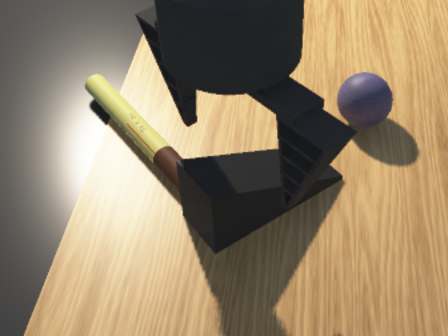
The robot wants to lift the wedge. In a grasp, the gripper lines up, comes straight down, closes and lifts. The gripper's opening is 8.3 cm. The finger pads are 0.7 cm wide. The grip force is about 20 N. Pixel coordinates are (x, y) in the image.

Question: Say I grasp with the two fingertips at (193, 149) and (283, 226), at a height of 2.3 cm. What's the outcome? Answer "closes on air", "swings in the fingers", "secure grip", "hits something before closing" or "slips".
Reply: secure grip
